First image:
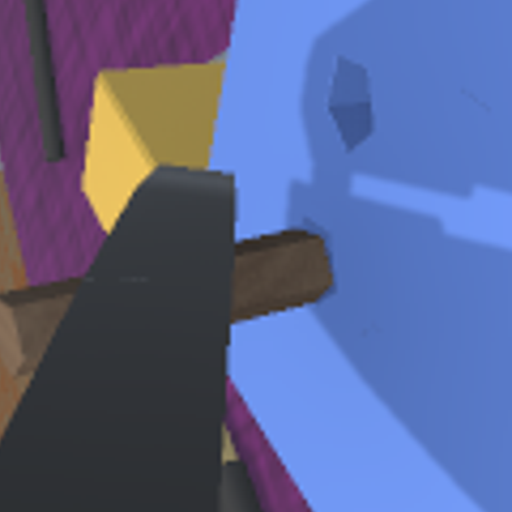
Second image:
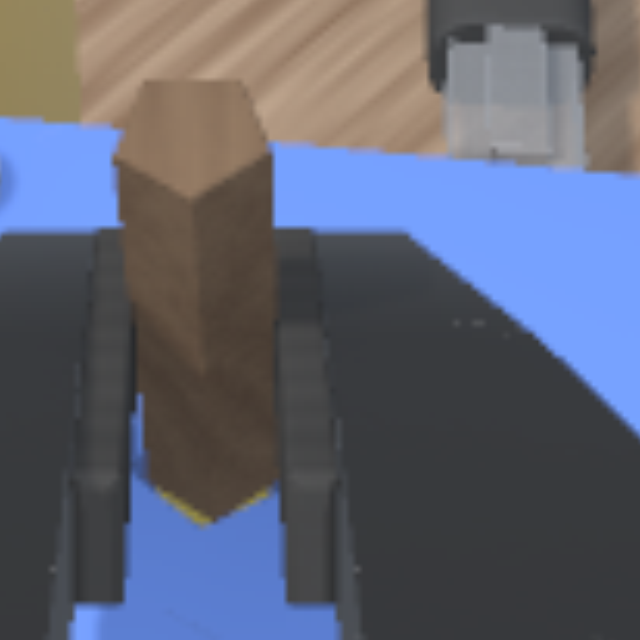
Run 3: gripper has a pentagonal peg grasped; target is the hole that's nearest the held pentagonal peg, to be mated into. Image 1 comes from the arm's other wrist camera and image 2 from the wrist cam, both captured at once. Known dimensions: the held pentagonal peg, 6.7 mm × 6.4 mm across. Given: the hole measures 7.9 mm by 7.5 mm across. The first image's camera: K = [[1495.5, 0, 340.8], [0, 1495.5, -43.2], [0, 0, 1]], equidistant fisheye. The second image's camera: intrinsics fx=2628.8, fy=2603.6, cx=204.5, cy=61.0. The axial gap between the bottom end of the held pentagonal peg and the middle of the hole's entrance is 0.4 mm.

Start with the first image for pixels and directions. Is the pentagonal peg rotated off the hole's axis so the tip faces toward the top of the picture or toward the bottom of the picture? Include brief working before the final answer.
Tip at (312, 263)
20 mm back along its center line: (99, 314)
If it were straight, that would be at (91, 295)
The difference has a component of 20.1 px toward the bottom of the picture
At about 12.49 px/mm, that's 20.1 / 12.49 = 1.6 mm
Its back end leans asin(1.6 / 20) = 5° that way, so its tip points toward the top of the picture
Answer: up
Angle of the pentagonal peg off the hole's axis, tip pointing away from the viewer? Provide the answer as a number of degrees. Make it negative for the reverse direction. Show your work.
Tip at (312, 263)
20 mm back along its center line: (99, 314)
If it were straight, that would be at (91, 295)
The difference has a component of 4.1 px toward the viewer
At about 3.88 px/mm, that's 4.1 / 3.88 = 1.1 mm
Its back end leans asin(1.1 / 20) = 3° that way, so its tip points away from the viewer
Answer: 3
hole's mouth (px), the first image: (314, 261)
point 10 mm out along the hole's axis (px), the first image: (207, 277)
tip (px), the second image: (214, 462)
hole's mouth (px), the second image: (211, 458)
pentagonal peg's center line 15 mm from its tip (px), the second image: (203, 300)
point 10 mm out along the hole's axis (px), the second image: (211, 338)
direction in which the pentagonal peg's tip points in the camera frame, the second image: [0.04, 0.62, 0.78]
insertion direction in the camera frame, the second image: [0.00, 0.69, 0.72]
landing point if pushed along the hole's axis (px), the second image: (214, 467)
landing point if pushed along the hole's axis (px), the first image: (317, 262)
